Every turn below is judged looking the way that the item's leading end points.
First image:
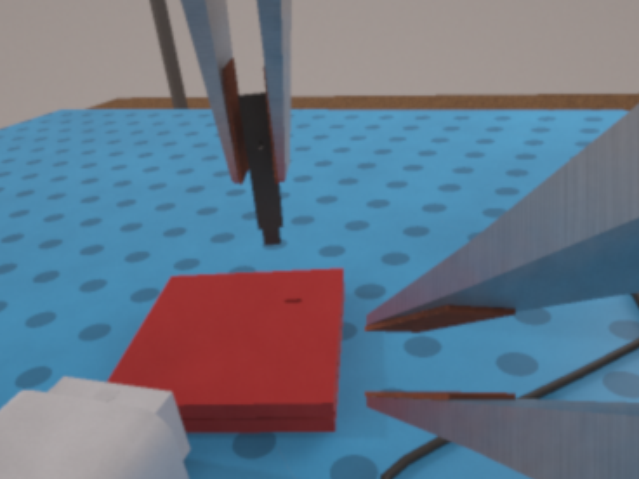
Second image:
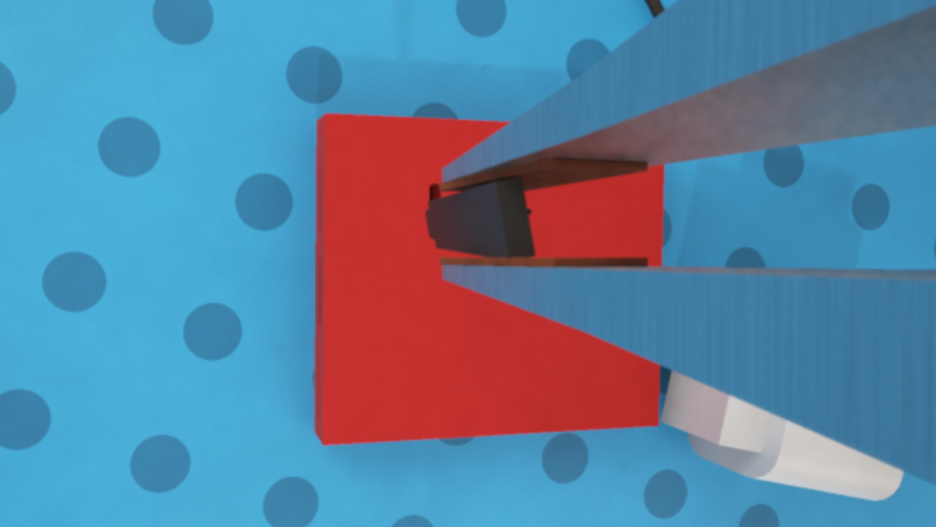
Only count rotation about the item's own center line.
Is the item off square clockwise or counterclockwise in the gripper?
Counterclockwise
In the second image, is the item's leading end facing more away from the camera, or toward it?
Away
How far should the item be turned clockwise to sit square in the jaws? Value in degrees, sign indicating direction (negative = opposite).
11
